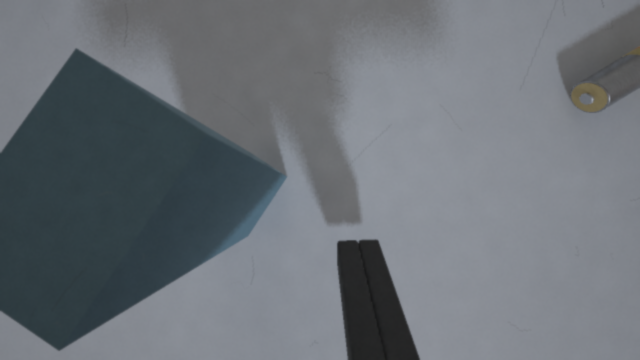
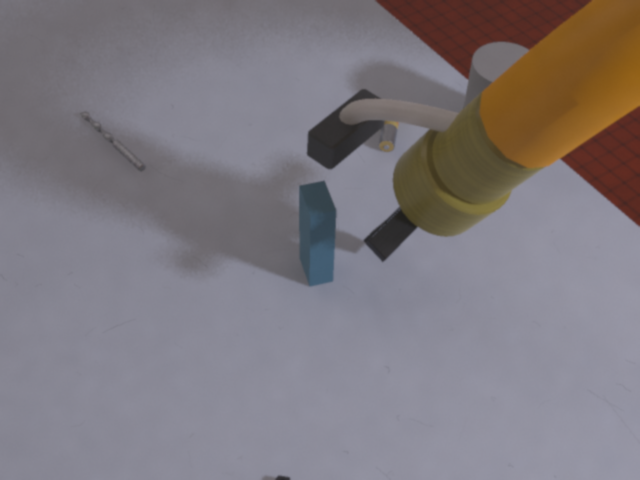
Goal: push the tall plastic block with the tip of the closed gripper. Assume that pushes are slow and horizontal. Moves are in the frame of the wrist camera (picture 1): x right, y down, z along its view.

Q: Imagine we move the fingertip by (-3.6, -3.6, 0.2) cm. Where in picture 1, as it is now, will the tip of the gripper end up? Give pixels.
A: (261, 157)

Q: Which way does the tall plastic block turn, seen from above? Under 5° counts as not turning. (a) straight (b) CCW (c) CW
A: b

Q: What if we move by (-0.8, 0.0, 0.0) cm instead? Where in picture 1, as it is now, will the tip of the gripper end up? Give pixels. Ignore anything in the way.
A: (337, 252)

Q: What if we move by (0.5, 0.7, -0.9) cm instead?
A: (376, 281)

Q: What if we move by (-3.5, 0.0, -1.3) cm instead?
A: (255, 264)

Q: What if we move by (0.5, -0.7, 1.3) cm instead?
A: (364, 227)
